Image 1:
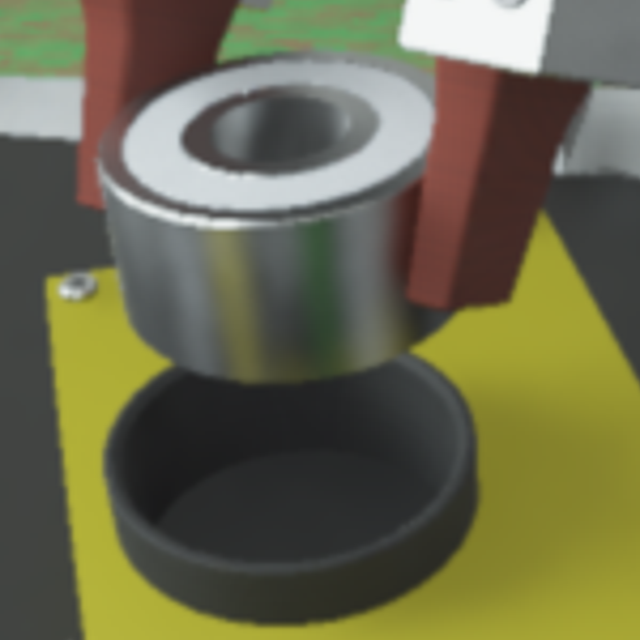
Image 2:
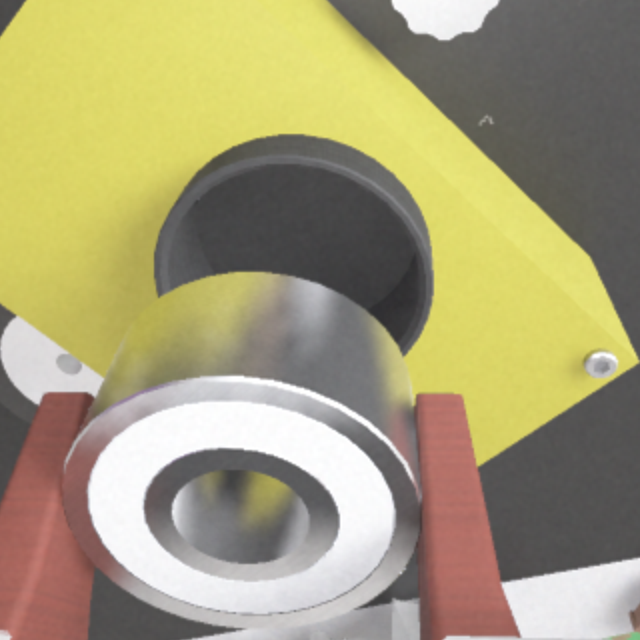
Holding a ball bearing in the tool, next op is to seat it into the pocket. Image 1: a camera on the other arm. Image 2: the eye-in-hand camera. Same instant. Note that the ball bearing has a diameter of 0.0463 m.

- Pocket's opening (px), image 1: [288, 439]
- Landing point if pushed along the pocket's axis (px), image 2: [285, 306]
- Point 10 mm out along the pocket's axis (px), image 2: [283, 318]
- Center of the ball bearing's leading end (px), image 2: [262, 398]
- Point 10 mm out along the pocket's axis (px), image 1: [281, 383]
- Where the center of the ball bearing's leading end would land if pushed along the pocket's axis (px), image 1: [314, 425]
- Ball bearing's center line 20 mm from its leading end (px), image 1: [281, 143]
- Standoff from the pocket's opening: 25.0 mm

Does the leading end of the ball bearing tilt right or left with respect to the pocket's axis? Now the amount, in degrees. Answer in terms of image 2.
Left, 3°
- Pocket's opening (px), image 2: [291, 286]
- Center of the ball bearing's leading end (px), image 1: [298, 278]
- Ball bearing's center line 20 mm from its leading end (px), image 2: [243, 505]
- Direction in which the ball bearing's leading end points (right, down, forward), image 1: [0.04, 0.90, 0.42]

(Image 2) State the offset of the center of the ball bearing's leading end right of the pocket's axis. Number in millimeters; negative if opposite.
-0.2

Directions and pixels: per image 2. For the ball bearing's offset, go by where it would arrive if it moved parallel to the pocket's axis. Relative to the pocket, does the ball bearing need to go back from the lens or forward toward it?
Forward toward the lens, 4.6 mm.

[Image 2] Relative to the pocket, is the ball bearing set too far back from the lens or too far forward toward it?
Too far back from the lens, 4.6 mm.
